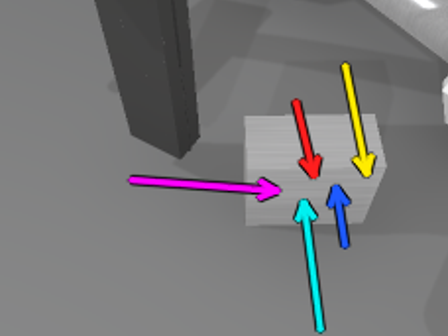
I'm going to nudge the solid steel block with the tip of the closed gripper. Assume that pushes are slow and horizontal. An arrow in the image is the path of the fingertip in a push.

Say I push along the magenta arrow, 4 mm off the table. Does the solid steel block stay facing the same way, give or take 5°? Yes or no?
Yes
